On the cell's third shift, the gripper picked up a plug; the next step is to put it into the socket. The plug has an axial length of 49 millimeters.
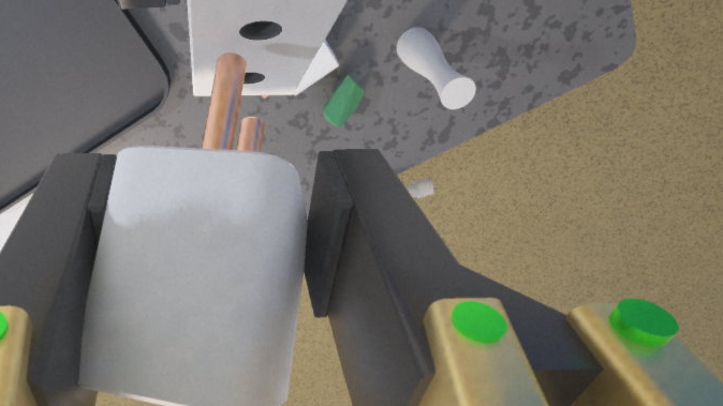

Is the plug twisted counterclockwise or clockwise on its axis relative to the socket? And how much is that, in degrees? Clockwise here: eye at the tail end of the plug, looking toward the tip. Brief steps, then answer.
Across its tip, its midline runs from (231, 93) to (256, 93)
Matched to the socket, that would run from (231, 91) to (256, 95)
So it's rolled about 16° counterclockwise
=> Counterclockwise, 16 deg
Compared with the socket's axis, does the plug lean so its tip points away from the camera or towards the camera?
Away
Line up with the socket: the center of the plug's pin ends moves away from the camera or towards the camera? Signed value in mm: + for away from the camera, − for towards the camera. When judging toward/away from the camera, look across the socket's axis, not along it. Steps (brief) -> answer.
Tip at (244, 93), socket at (253, 57)
Gap along the axis ≈ 4.9 mm
Pushed straight in, it lands at (243, 63)
Its miss has a component of 5.8 px away from the camera
Scale that way ≈ 2.36 px/mm
Offset = 5.8 / 2.36 = 2.5 mm
=> -2.5
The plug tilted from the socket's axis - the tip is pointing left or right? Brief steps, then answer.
Tip at (244, 93)
30 mm back along its center line: (214, 270)
If it were straight, that would be at (246, 274)
The difference has a component of 30.5 px left
At about 6.26 px/mm, that's 30.5 / 6.26 = 4.9 mm
Its tail end leans asin(4.9 / 30) = 9° that way, so its tip points right
=> Right
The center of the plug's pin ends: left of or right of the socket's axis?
Left
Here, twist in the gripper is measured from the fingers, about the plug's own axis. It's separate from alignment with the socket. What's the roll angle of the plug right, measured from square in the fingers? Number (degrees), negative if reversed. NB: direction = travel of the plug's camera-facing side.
-15
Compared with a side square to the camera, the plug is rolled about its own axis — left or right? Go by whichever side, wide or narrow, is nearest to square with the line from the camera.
Left
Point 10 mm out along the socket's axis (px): (254, 120)
